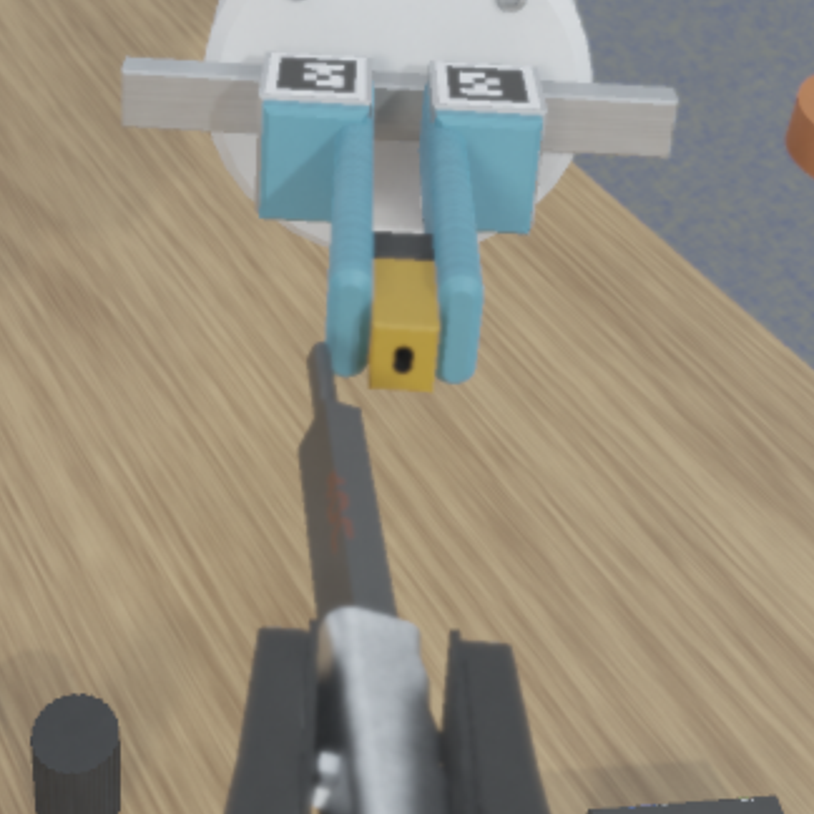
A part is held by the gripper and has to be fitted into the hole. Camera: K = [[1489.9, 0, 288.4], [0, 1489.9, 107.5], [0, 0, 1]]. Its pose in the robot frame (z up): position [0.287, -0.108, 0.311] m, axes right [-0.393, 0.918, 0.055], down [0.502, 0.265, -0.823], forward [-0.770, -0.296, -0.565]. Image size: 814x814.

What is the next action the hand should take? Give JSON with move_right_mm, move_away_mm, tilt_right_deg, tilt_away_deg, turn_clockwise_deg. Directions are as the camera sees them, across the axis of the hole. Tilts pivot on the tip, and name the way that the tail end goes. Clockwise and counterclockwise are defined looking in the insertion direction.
{"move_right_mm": 10.3, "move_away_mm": 0.8, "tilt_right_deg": -7, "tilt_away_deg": -1, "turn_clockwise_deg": -20}

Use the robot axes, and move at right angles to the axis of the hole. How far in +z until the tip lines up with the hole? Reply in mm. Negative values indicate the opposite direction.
0.0

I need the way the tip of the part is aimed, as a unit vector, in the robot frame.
[-0.88, -0.44, -0.15]

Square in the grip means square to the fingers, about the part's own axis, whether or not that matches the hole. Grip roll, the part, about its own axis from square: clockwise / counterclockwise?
clockwise

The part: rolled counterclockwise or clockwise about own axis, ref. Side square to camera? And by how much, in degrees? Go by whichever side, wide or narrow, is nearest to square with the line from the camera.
clockwise, 29.8°

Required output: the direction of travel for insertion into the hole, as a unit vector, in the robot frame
[-0.93, -0.33, -0.15]

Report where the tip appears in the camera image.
(318, 354)

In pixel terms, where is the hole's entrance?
(403, 360)

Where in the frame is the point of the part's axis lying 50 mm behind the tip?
(364, 677)

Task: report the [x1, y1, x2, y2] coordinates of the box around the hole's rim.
[392, 345, 414, 374]

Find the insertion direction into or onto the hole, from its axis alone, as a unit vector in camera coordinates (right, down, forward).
[0.05, -0.43, 0.90]

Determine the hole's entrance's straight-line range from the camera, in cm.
18.4 cm

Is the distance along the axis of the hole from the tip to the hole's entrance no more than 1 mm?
yes

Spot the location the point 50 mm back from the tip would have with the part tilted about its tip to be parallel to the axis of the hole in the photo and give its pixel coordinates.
(299, 673)

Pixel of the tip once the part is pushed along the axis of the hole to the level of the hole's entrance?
(318, 352)

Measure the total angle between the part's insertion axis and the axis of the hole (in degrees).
6.9°
